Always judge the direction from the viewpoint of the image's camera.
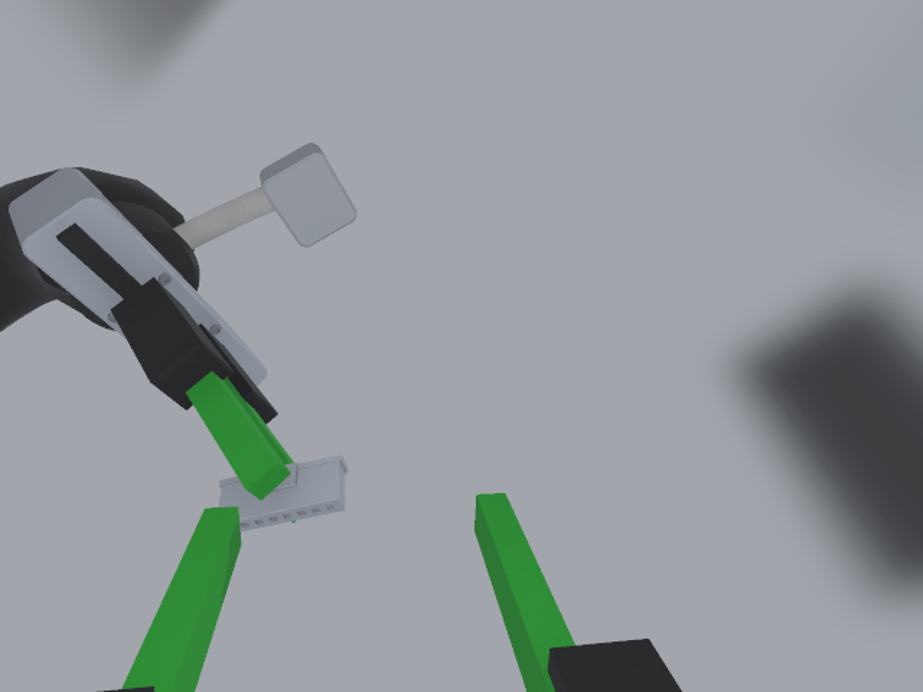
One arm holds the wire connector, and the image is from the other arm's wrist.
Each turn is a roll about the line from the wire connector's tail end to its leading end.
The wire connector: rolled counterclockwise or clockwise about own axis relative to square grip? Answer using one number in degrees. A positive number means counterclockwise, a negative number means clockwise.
-11
